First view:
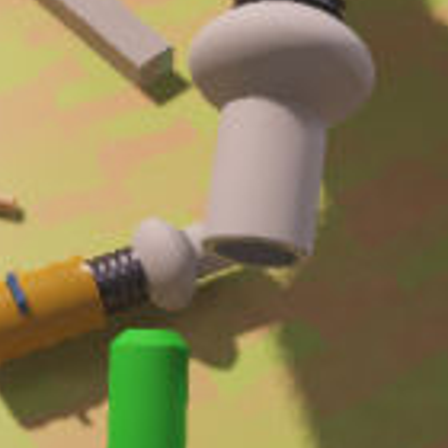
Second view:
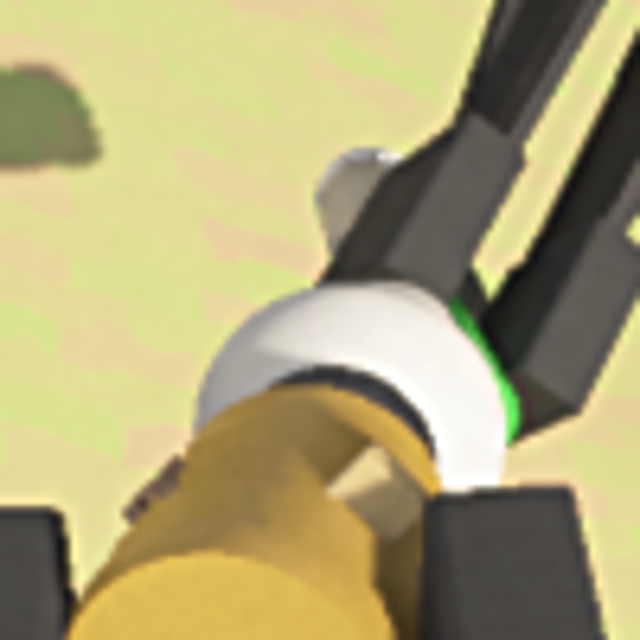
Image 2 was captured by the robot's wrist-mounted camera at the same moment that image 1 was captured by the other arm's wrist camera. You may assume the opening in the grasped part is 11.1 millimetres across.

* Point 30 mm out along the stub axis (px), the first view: (159, 105)
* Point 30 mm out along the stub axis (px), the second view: (509, 509)

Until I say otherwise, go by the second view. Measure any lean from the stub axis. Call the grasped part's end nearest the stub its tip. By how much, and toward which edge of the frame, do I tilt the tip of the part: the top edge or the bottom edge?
2° toward the bottom edge
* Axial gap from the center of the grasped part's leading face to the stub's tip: 10 mm
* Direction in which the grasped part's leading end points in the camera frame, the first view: [-0.17, 0.92, -0.36]
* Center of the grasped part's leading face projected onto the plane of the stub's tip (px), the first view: (253, 333)
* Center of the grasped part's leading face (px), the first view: (255, 254)
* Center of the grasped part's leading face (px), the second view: (386, 354)

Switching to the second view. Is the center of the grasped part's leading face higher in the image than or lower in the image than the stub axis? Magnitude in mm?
10 mm higher

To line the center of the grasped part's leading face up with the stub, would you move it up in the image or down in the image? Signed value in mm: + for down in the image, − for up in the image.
10
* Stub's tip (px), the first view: (150, 330)

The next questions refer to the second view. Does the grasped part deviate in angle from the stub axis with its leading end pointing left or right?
Right

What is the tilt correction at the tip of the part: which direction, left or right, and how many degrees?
Left, 11°
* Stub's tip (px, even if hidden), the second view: (469, 421)
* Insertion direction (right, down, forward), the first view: [-0.04, 0.97, -0.22]
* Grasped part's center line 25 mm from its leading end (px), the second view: (350, 430)
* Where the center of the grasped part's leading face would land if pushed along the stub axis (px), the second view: (378, 331)
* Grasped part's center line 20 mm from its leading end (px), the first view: (275, 112)

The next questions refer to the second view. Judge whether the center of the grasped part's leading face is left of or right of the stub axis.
Left

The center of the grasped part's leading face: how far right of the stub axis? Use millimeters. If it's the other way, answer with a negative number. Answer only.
-9
